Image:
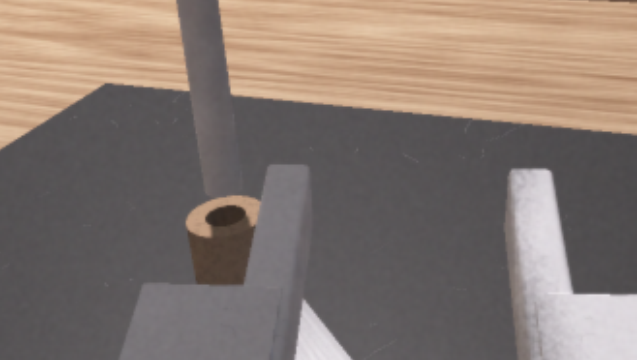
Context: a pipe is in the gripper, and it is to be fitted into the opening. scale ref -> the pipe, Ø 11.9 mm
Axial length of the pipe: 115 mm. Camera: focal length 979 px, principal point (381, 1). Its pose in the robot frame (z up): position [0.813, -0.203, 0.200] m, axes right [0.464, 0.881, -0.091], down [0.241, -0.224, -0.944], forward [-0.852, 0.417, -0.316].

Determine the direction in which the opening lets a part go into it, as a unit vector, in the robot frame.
[0.00, 0.00, -1.00]

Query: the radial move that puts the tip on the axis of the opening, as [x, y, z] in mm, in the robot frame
[0.6, -1.1, 0.0]

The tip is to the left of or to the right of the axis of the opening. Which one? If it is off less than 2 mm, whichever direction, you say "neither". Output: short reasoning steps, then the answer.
Tip at (224, 188), opening at (225, 215)
Gap along the axis ≈ 9.1 mm
Pushed straight in, it lands at (228, 213)
Its miss has a component of 3.0 px to the right
Scale that way ≈ 3.28 px/mm
Offset = 3.0 / 3.28 = 0.9 mm
Answer: neither

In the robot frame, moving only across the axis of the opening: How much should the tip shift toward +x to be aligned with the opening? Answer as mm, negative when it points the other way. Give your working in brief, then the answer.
Move to the right ≈ -0.9 mm, along [0.25, 0.97, 0.00]
Move away from the viewer ≈ -0.9 mm, along [-0.97, 0.25, 0.00]
x: -0.9 × 0.25 + -0.9 × -0.97 = 0.6 mm
Answer: 0.6

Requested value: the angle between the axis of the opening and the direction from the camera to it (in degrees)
61°

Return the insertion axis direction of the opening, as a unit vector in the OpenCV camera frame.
[0.09, 0.94, 0.32]

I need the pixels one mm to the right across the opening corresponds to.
3.3

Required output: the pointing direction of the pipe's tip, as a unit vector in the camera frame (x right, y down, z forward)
[0.08, 0.95, 0.31]

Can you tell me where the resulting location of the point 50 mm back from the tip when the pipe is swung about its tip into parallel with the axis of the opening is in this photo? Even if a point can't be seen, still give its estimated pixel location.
(199, 36)

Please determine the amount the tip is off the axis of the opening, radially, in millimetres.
1.2 mm
